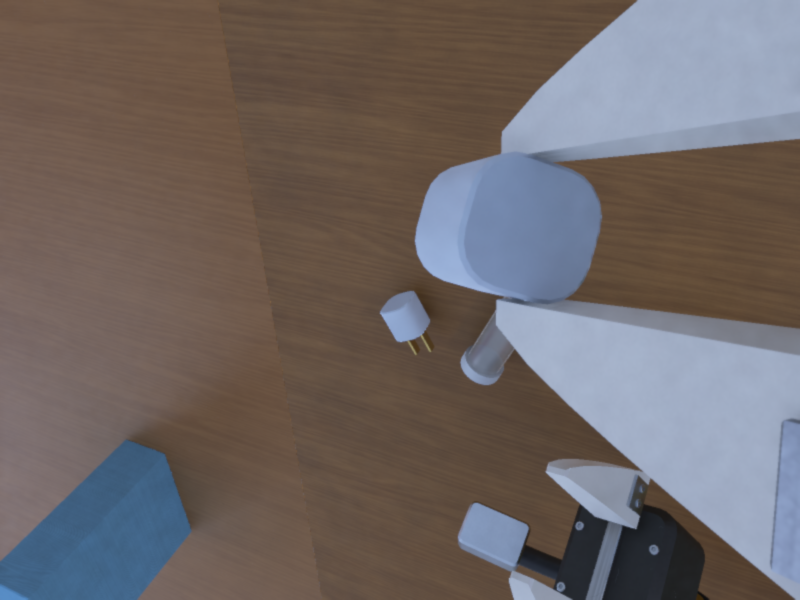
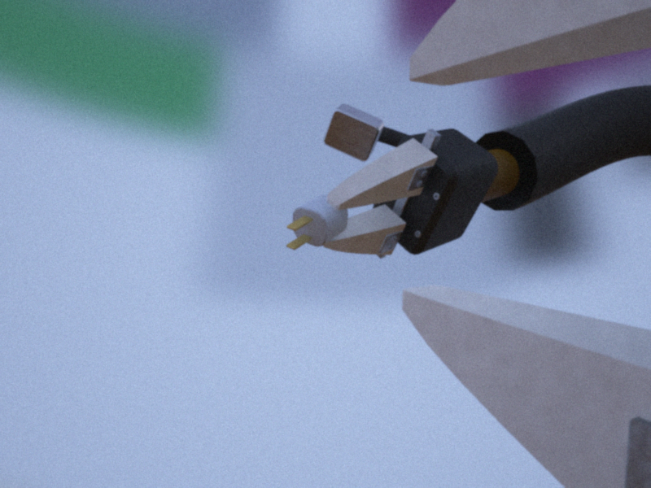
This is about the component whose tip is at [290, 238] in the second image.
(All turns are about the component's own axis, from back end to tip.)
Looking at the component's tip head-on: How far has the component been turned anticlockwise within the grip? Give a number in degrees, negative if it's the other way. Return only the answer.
16
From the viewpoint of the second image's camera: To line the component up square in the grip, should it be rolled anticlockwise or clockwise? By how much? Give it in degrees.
16° clockwise
